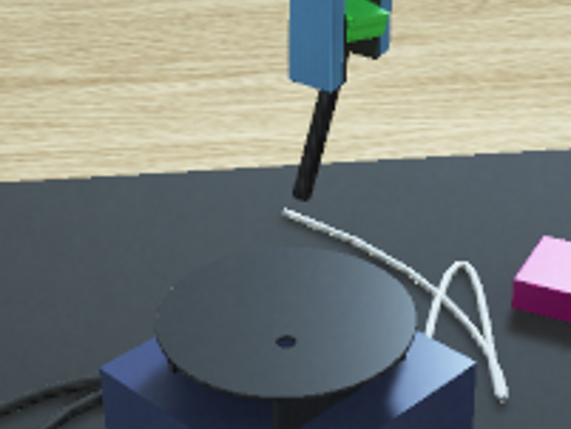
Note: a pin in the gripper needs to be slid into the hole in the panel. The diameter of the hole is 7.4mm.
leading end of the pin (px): (301, 196)
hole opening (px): (286, 341)
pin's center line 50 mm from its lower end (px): (333, 74)
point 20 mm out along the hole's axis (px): (285, 298)
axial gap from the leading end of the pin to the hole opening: 65.0 mm
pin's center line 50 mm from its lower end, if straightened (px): (298, 72)
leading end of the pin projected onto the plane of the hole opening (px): (304, 340)

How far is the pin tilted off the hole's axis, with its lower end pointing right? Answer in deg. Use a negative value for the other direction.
-14

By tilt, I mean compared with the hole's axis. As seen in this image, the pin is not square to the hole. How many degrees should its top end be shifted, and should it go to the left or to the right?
14 degrees, to the left

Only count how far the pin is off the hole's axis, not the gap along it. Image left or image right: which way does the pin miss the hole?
Image right

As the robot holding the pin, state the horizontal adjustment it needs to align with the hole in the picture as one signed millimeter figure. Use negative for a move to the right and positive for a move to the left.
+7.0 mm
